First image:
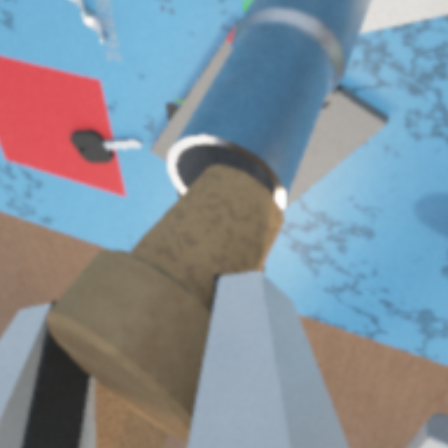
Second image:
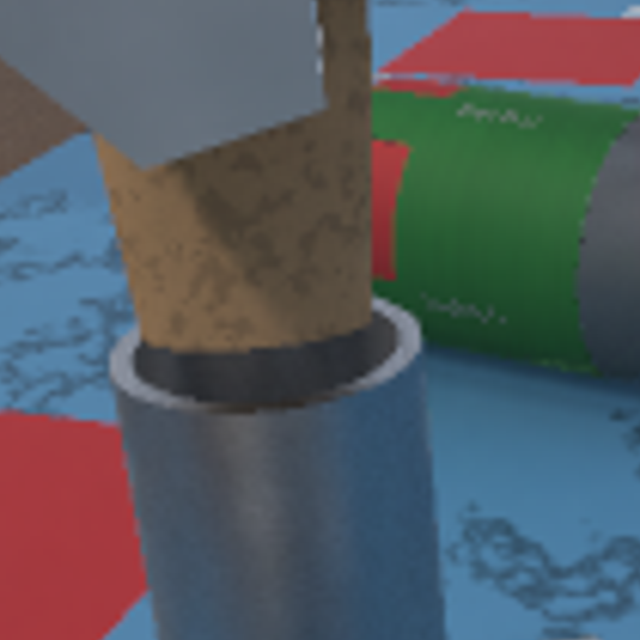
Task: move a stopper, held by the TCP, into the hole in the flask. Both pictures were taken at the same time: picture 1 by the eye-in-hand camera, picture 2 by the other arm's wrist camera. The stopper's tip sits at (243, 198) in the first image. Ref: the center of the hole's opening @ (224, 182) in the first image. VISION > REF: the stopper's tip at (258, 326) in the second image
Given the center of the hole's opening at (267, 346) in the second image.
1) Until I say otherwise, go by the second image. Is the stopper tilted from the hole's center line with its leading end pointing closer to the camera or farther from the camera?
closer
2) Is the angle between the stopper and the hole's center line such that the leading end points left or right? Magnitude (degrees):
left, 1°
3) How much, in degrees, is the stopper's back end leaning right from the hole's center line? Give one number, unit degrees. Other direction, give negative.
1
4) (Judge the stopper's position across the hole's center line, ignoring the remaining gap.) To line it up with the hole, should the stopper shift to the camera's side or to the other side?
the other side
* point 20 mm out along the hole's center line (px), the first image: (182, 267)
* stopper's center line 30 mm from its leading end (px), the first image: (145, 338)
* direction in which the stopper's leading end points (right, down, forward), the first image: [0.55, -0.63, 0.55]
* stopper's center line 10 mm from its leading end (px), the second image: (242, 192)
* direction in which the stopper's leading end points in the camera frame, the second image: [0.05, 0.95, 0.31]
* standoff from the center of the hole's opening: 4.2 mm
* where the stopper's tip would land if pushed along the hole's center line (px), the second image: (265, 376)
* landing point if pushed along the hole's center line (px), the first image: (250, 181)
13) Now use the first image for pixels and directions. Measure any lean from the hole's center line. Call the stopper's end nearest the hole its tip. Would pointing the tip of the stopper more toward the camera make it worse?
Yes
